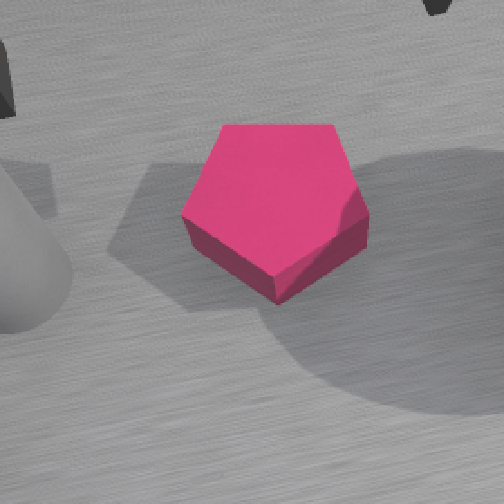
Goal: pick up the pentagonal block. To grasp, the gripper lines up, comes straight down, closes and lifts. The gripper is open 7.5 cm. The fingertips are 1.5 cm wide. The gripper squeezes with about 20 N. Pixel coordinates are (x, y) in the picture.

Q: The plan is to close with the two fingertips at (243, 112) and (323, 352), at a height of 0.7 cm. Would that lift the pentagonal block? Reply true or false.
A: true
